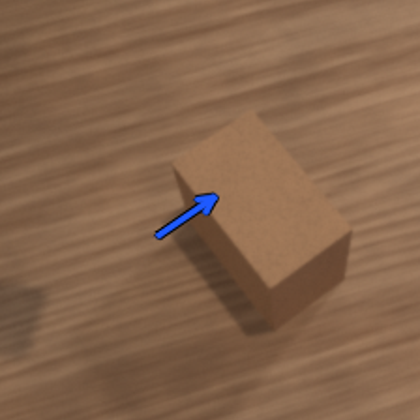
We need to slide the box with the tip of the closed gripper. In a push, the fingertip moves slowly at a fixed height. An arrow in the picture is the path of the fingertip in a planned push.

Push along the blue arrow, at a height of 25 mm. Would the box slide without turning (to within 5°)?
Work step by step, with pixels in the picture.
The push goes from (158, 235) to (214, 197).
In the picture, it goes mostly right.
The center of mass is at (263, 225). Projected to the push's height, it's at (264, 234).
The push's line passes above the center of mass.
Pushing right, above the center of mass, turns it clockwise.
Answer: No.
